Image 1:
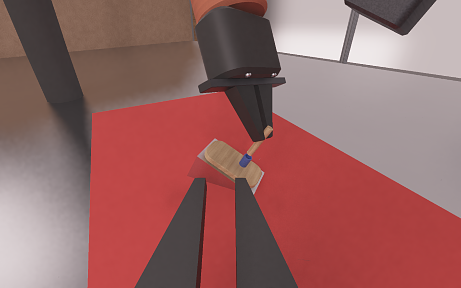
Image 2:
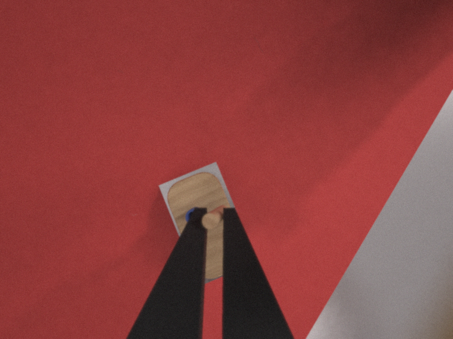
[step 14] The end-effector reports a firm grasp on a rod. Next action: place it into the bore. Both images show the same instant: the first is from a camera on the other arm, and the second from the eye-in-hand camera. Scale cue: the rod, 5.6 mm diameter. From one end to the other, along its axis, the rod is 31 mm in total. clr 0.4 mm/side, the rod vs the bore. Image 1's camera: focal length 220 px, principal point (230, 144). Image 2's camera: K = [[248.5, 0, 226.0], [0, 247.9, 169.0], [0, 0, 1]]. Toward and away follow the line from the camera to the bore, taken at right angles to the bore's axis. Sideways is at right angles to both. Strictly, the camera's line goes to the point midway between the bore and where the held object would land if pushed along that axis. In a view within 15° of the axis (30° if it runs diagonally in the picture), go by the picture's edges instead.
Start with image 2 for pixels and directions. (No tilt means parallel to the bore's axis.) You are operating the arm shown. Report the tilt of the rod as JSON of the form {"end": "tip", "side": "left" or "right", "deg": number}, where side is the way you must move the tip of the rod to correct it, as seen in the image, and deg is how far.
{"end": "tip", "side": "left", "deg": 8}
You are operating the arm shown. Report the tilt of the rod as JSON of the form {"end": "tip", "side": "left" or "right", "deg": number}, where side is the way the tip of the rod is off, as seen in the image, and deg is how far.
{"end": "tip", "side": "right", "deg": 8}
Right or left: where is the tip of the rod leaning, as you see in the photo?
right
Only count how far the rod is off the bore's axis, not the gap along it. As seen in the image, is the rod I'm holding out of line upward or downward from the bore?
upward
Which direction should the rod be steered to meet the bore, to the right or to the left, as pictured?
It should be steered to the left.
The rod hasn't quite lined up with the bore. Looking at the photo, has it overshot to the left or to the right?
It has overshot to the right.
